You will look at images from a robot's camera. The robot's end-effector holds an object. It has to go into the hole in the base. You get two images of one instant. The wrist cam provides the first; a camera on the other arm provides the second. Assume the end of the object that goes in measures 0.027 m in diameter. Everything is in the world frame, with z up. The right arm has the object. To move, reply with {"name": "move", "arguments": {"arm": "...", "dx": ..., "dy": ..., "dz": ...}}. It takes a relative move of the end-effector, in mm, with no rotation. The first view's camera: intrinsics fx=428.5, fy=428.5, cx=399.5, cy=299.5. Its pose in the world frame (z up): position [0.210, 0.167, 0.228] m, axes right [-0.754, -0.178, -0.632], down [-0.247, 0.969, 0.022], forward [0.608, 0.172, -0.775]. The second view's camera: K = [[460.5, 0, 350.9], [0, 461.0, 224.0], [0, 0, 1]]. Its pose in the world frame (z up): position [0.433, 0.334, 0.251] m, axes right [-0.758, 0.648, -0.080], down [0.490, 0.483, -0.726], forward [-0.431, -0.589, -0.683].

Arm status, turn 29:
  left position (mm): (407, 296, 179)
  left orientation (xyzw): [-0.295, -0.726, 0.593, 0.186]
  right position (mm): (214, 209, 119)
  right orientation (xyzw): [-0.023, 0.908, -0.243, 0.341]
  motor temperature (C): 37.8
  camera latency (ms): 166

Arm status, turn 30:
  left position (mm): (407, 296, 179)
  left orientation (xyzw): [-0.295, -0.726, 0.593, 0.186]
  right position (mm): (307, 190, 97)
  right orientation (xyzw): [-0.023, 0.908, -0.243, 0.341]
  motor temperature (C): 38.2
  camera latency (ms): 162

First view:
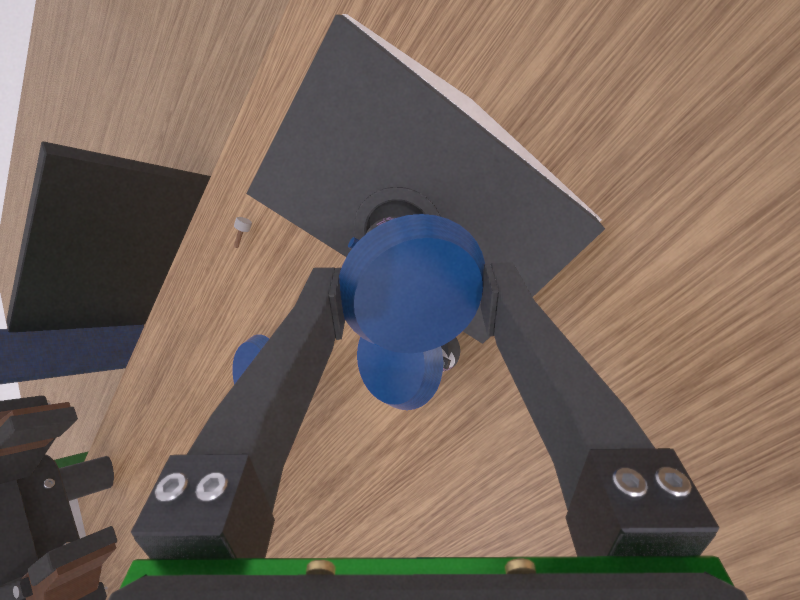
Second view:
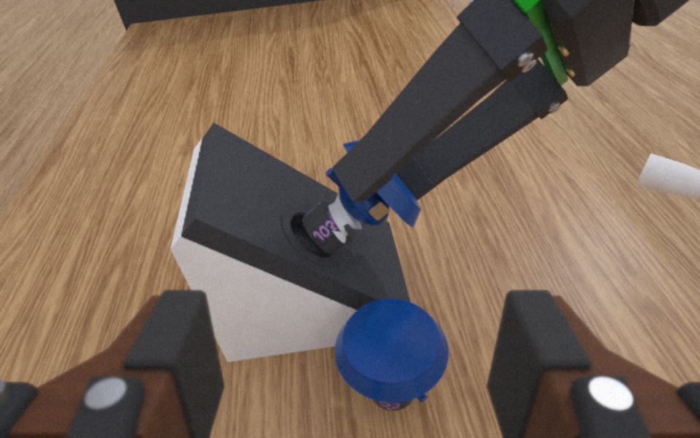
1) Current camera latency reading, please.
162 ms
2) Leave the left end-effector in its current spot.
{"name": "move", "arguments": {"arm": "left", "dx": 0, "dy": 0, "dz": 0}}
